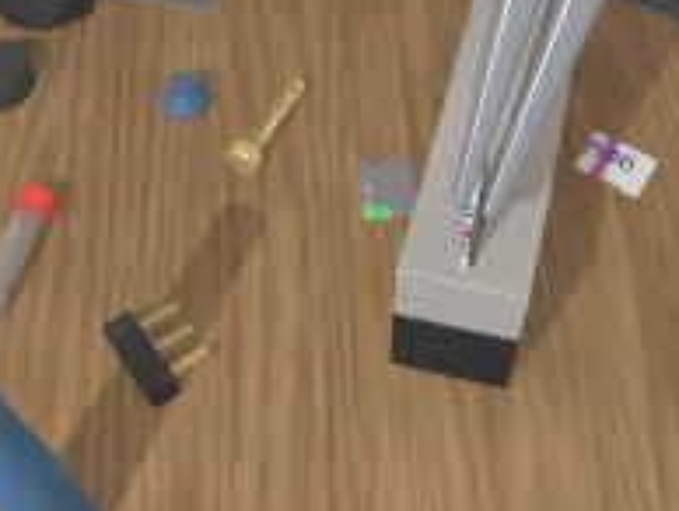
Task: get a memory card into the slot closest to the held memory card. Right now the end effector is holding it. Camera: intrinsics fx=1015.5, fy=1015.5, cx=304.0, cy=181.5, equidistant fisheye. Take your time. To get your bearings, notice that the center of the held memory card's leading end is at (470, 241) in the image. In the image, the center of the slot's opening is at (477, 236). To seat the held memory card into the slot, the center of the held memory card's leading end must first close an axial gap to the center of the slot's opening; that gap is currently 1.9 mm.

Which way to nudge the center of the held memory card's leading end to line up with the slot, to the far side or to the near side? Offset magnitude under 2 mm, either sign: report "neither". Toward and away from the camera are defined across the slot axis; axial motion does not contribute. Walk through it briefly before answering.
Bottom at (470, 241), slot at (477, 236)
Gap along the axis ≈ 1.9 mm
Pushed straight in, it lands at (469, 244)
Its miss has a component of 9.5 px to the near side
Scale that way ≈ 2.43 px/mm
Offset = 9.5 / 2.43 = 3.9 mm
So: far side

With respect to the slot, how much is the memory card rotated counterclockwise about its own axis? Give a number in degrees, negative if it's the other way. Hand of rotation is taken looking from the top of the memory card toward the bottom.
-1

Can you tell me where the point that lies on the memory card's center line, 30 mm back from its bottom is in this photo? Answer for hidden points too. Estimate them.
(478, 188)

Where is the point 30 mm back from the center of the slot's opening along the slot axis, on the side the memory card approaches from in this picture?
(485, 183)

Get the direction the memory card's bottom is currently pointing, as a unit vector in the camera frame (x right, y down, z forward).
[0.05, 0.61, 0.79]

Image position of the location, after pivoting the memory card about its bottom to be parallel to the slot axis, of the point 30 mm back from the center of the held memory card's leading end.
(478, 188)

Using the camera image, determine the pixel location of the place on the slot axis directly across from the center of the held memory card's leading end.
(478, 233)
